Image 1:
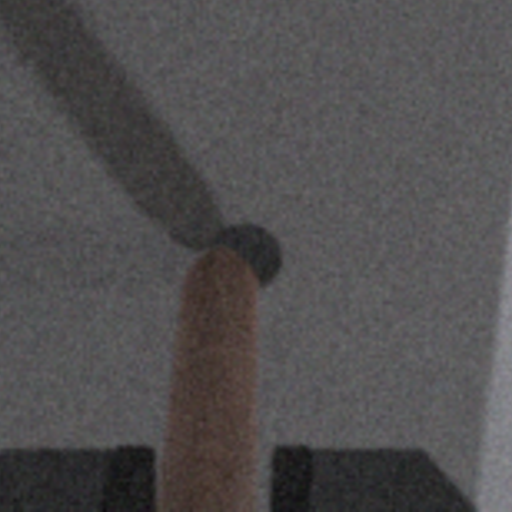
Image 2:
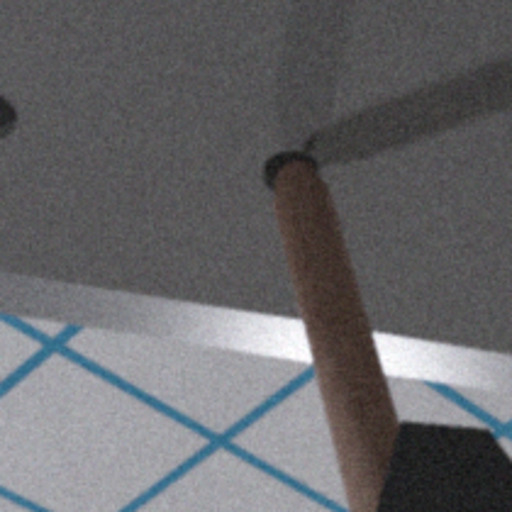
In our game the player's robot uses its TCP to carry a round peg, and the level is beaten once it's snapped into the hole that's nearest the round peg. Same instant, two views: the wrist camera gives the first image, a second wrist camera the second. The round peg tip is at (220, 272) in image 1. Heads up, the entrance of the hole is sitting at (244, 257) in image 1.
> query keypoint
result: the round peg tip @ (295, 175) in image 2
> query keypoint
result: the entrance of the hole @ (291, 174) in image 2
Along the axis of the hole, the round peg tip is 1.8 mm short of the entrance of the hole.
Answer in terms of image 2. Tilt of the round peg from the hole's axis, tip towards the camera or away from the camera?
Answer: Towards
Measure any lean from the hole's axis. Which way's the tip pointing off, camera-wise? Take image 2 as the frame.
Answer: Toward the camera.
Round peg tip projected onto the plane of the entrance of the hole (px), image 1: (222, 255)
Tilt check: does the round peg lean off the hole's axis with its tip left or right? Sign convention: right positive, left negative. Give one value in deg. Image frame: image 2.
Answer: -13
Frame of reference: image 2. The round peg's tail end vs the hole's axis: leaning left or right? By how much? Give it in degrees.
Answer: Right, 13°
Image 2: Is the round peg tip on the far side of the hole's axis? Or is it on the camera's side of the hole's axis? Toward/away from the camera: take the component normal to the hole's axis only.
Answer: Camera's side
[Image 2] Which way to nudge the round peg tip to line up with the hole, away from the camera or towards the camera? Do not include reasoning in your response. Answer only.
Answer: Away
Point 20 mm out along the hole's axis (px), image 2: (281, 360)
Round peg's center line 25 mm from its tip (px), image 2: (367, 438)
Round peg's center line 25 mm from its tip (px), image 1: (209, 470)
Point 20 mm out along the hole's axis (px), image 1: (224, 485)
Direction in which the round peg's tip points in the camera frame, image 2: [-0.28, -0.60, 0.75]
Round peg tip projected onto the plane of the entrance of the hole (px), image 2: (296, 161)
